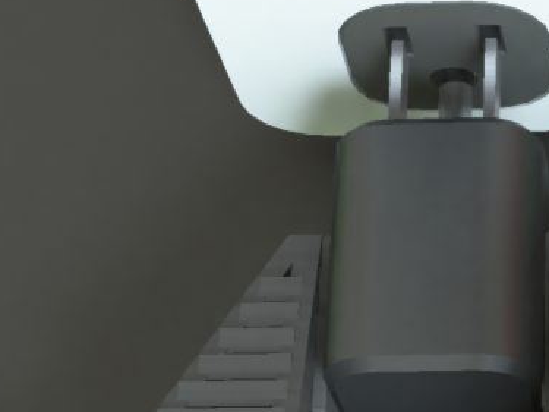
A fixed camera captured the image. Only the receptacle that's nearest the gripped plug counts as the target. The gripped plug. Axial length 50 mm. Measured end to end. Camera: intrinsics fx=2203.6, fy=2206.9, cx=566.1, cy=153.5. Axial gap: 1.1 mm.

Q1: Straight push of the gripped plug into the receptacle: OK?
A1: Yes. It's lined up and straight, so slide it straight in.

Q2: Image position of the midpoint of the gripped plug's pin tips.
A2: [451, 66]

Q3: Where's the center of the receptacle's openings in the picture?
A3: [449, 59]

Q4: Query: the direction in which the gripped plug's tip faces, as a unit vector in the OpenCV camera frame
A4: [0.01, -0.90, 0.44]

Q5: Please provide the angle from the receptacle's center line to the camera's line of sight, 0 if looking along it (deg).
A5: 61.4

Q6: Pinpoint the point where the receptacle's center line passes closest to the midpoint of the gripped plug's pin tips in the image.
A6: [448, 66]

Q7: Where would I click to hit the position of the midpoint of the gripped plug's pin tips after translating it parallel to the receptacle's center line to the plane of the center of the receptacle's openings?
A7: [451, 59]
